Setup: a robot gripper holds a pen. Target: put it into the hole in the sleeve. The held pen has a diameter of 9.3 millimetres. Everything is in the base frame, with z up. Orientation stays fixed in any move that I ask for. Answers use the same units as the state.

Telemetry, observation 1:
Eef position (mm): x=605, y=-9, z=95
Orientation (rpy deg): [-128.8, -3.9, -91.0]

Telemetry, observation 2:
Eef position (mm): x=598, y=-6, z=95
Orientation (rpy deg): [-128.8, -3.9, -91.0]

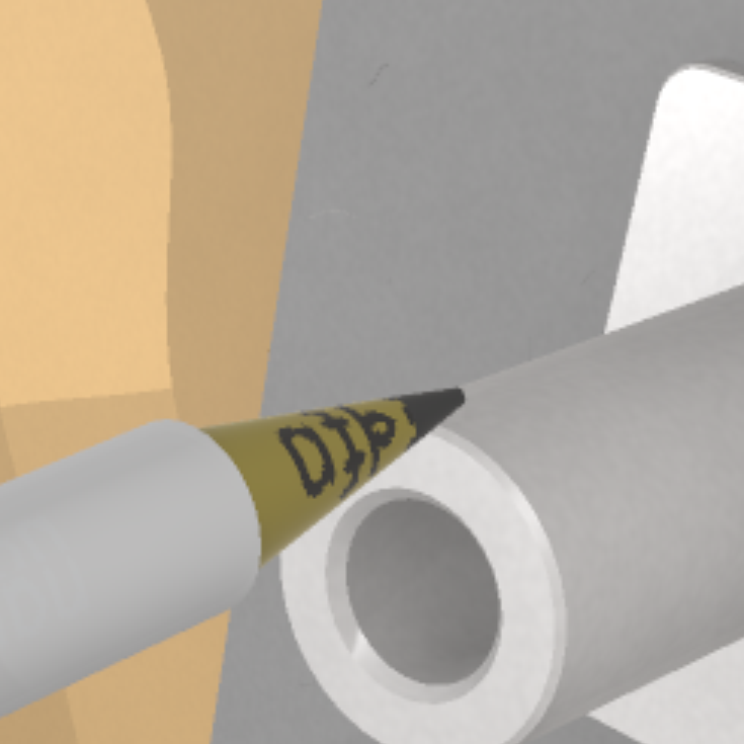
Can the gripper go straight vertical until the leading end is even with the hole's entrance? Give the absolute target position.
x=598, y=-6, z=95
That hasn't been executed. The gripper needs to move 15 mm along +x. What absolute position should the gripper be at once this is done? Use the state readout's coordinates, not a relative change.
x=613, y=-6, z=95
